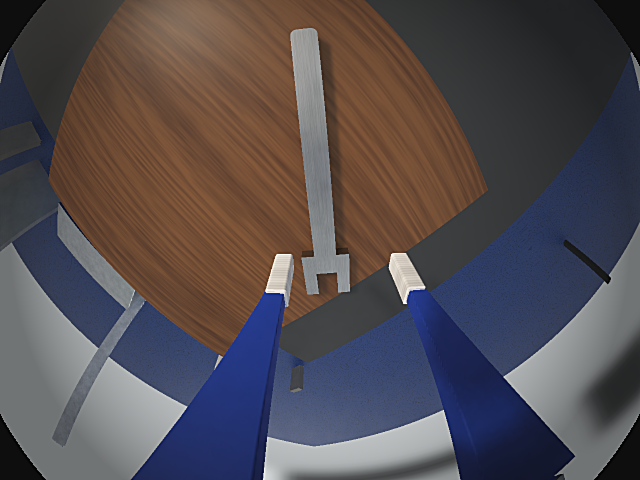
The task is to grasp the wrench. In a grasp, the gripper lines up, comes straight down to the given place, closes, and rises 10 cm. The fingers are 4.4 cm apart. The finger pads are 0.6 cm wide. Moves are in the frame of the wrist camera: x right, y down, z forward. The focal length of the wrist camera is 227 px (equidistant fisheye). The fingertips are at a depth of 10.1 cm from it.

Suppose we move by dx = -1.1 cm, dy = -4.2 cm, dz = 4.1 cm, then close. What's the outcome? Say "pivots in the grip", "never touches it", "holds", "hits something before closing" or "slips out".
holds

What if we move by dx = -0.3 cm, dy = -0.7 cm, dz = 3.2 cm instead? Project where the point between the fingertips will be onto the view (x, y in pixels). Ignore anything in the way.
(331, 245)

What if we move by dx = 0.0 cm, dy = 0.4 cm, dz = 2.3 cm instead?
(338, 265)

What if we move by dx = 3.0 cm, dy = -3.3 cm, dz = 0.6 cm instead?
(401, 192)

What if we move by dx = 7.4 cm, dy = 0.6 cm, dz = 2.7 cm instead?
(450, 264)

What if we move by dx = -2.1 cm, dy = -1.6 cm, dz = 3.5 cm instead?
(302, 228)

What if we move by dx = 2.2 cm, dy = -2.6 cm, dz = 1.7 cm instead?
(380, 210)

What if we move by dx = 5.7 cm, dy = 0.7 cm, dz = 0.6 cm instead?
(445, 271)
